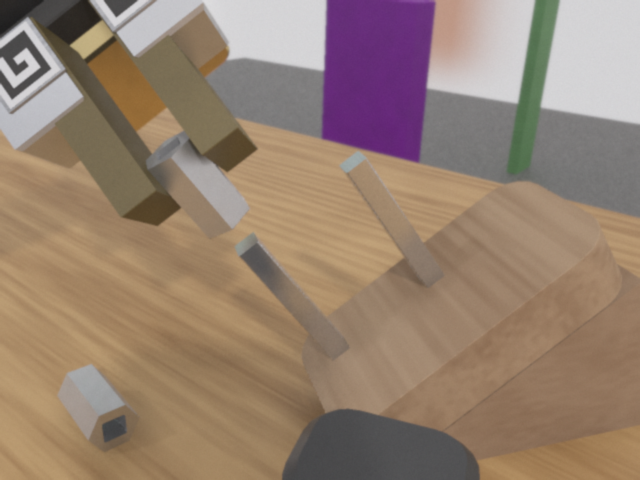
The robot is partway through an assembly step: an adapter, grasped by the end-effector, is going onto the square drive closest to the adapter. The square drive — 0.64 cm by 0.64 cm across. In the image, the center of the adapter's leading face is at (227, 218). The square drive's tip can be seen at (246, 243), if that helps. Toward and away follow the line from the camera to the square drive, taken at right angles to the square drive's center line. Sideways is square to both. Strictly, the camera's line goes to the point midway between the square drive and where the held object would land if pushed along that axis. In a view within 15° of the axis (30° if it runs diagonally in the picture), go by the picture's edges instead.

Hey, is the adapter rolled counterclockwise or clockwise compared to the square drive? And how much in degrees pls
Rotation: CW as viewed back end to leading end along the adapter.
counterclockwise, 1 deg
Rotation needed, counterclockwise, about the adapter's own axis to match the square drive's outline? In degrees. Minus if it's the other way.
-1
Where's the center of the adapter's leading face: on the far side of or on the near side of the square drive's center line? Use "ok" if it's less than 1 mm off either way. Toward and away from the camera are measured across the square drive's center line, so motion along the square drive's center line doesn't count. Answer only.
far side
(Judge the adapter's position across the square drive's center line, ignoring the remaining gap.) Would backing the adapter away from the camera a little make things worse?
Yes
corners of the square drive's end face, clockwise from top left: (234, 246), (253, 231), (258, 241), (238, 256)
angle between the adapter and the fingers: 37 deg
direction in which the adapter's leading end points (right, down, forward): [0.52, 0.69, 0.50]
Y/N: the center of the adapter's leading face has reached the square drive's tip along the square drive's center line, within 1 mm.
no
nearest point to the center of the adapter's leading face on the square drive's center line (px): (231, 226)
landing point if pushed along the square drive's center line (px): (242, 235)
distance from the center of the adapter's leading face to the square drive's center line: 5.3 mm
